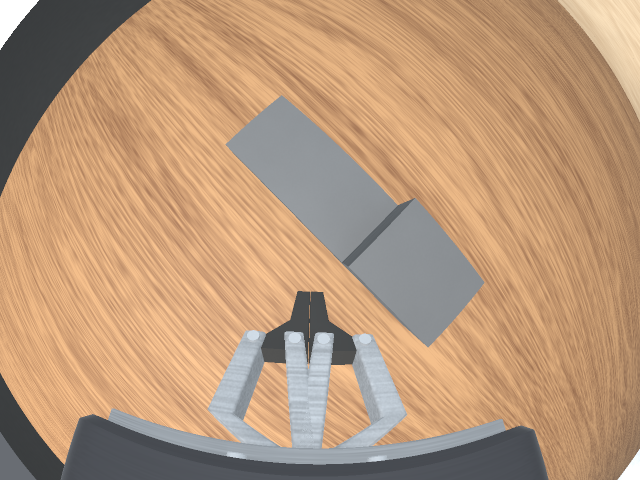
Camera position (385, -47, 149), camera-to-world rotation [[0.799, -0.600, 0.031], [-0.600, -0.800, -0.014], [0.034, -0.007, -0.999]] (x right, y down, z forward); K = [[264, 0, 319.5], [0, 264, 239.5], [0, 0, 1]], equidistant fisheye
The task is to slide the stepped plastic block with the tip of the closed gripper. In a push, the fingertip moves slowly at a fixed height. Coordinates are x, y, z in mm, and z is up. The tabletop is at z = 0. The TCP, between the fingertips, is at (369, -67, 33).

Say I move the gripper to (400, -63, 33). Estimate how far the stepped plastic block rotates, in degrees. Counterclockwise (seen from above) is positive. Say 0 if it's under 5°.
0

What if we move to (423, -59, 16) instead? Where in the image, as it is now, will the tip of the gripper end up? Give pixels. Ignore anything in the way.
(384, 215)

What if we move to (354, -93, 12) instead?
(317, 342)

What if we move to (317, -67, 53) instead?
(211, 377)

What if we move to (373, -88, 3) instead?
(337, 311)

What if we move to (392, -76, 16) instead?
(356, 279)

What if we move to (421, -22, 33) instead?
(341, 151)
